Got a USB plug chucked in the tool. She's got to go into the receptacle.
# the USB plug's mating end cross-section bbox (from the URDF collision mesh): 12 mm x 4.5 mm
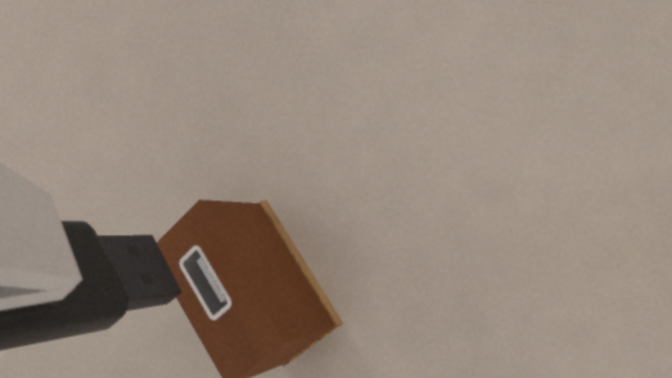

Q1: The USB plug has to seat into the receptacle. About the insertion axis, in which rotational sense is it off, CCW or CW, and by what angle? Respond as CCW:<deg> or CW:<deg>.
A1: CW:3
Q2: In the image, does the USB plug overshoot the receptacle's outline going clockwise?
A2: Yes.
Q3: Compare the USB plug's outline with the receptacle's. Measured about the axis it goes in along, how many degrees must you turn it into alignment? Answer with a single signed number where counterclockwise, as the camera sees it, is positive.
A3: +3 degrees
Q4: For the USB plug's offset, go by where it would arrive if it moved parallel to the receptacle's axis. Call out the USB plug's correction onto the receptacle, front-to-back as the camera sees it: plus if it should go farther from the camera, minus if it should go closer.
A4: -2 mm
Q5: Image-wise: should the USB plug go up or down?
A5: Down
